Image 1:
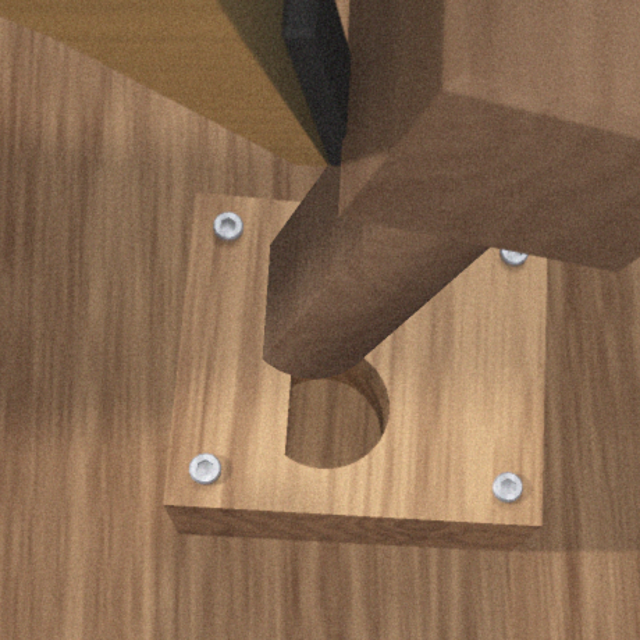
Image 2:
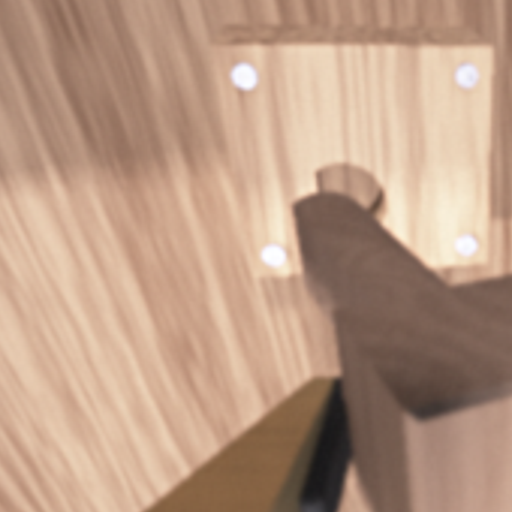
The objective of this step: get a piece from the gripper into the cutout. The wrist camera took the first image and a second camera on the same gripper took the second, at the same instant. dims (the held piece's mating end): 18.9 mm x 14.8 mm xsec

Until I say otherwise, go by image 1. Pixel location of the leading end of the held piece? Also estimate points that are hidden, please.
x=306, y=308

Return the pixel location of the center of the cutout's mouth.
x=325, y=406

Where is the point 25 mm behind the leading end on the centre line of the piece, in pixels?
x=373, y=235

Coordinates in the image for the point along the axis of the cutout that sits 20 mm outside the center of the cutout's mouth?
x=330, y=369

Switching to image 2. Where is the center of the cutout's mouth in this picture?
x=344, y=205

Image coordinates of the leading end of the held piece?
x=326, y=241

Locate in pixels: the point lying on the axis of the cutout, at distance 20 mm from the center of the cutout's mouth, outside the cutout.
x=346, y=239

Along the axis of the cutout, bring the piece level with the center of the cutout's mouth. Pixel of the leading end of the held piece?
x=325, y=186

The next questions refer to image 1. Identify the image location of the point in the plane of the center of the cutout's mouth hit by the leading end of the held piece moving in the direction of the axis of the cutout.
x=303, y=376

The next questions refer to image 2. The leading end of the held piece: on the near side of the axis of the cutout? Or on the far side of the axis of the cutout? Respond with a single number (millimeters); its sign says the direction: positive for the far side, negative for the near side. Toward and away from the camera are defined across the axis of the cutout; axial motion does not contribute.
-4

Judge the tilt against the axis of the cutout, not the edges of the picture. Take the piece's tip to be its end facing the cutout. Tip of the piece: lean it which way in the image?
Right

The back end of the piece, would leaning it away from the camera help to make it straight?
Yes

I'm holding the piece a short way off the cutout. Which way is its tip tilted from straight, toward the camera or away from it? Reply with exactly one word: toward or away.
away

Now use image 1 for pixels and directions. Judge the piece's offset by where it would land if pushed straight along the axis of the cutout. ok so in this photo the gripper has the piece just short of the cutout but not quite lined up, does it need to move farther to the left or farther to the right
farther to the right

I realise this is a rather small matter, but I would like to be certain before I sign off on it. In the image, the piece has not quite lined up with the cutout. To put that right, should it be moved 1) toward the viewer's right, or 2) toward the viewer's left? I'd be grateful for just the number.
1
